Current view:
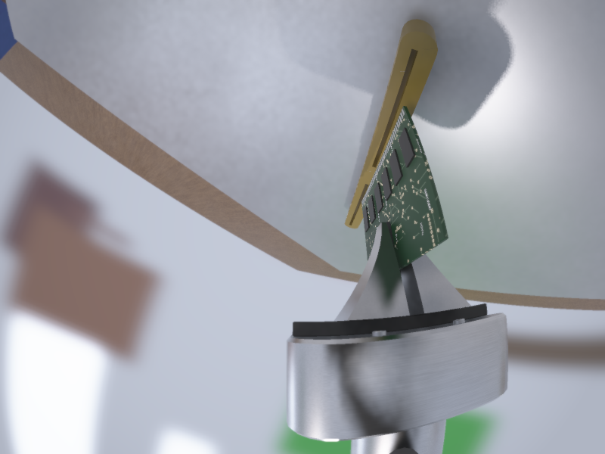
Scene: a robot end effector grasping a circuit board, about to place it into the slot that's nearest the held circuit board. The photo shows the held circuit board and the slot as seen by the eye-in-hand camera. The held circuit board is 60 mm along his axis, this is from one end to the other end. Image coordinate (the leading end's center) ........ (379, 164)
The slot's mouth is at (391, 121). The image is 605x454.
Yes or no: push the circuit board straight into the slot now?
No. Swing the circuit board's rear end 20.2° left, pivoting on its leading end. Turn it 2.2° counterclockwise, as seen from its rear end. Move the circuit board 1.2 mm right and 22.2 mm towards the camera. Then push it straight in.
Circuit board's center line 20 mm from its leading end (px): (385, 195)
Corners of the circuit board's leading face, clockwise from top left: (401, 108), (405, 109), (364, 200), (362, 200)
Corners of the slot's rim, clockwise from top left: (411, 50), (417, 53), (376, 166), (372, 165)
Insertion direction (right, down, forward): [0.34, -0.89, 0.31]
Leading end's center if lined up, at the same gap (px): (387, 138)
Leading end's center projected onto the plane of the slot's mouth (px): (383, 147)
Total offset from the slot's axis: 22.2 mm
